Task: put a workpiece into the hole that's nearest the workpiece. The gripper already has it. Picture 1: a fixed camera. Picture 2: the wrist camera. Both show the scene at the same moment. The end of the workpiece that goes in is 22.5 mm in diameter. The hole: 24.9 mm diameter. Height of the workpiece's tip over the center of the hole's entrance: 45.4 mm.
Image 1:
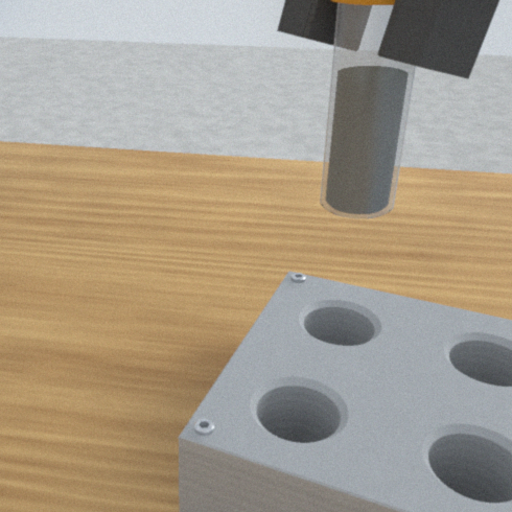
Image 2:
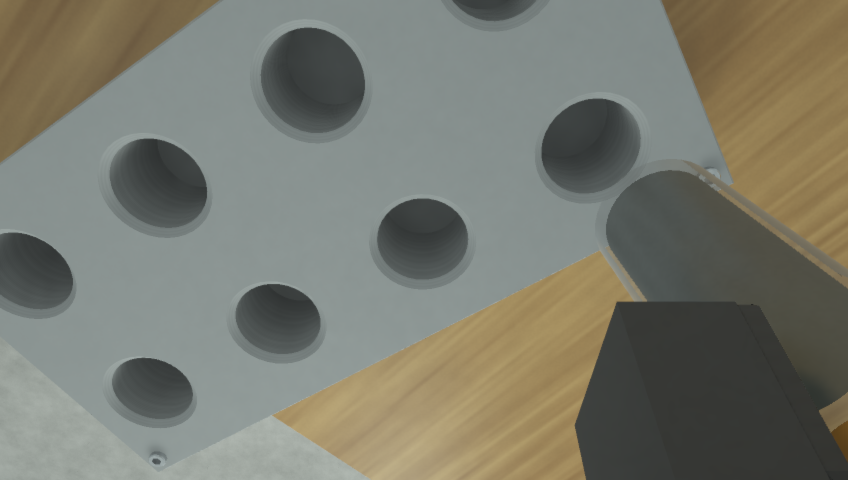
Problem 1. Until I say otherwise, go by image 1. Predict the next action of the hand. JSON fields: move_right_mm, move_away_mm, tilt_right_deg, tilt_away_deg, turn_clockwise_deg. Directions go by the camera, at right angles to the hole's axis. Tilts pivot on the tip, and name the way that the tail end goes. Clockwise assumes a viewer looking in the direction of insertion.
{"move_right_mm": 0.8, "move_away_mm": 2.3, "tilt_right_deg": 2, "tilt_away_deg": -1, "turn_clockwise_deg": 0}
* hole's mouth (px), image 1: (339, 321)
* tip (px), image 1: (356, 205)
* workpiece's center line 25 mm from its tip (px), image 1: (366, 125)
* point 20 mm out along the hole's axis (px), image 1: (347, 272)
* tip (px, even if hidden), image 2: (656, 218)
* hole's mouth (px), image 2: (592, 150)
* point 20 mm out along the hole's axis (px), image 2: (616, 178)
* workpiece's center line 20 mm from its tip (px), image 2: (711, 274)
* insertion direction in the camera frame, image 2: [0.00, -0.45, 0.89]
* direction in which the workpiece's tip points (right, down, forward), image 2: [-0.03, -0.44, 0.90]
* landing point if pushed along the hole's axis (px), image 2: (590, 141)
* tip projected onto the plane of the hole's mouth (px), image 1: (336, 324)
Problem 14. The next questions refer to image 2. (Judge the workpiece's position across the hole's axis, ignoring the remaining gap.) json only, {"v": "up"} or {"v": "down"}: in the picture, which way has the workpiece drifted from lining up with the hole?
{"v": "up"}
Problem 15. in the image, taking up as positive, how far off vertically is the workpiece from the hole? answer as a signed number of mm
+2.3 mm
